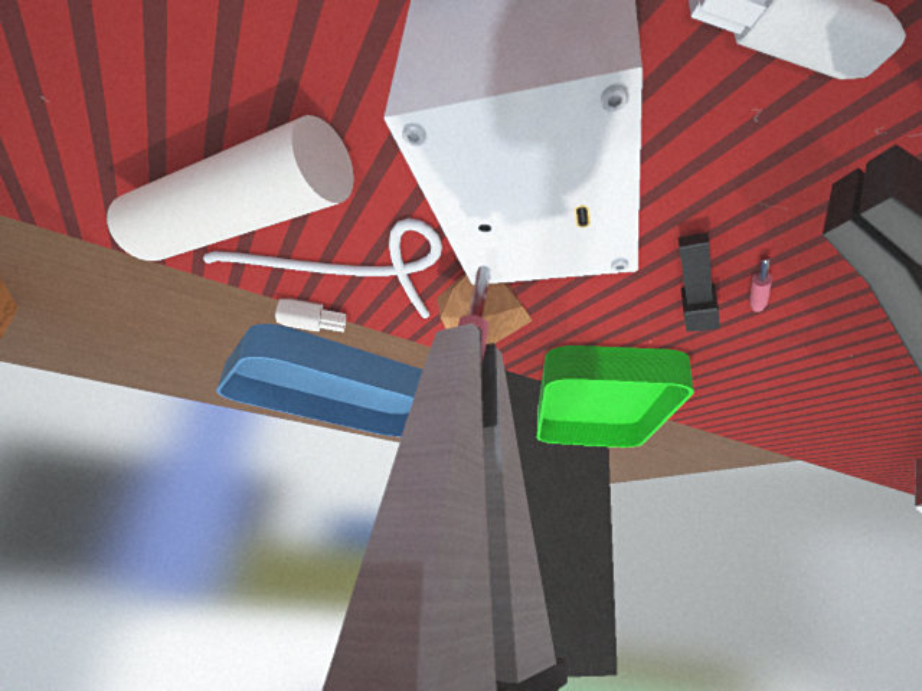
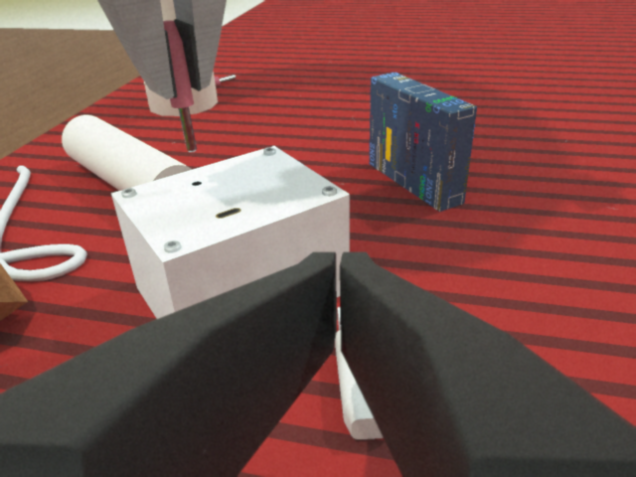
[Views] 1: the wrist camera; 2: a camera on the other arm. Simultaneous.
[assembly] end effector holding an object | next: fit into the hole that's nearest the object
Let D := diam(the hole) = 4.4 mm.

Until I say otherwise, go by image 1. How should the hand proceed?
Tilt the object's back end 5 degrees right, pivoting on its tip. Shift the object 1 mm left. Then slide it straight in.
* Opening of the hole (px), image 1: [484, 228]
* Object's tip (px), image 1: [484, 267]
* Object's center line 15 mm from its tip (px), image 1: [476, 312]
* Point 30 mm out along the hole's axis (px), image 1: [477, 314]
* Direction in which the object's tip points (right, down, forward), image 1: [0.17, -0.90, 0.40]
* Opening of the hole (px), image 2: [196, 183]
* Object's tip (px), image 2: [192, 150]
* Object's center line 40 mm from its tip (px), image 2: [170, 43]
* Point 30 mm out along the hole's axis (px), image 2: [184, 112]
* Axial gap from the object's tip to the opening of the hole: 15 mm
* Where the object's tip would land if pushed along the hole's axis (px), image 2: [198, 184]
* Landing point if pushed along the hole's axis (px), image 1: [488, 227]
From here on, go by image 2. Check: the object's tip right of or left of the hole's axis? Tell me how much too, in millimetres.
0 mm
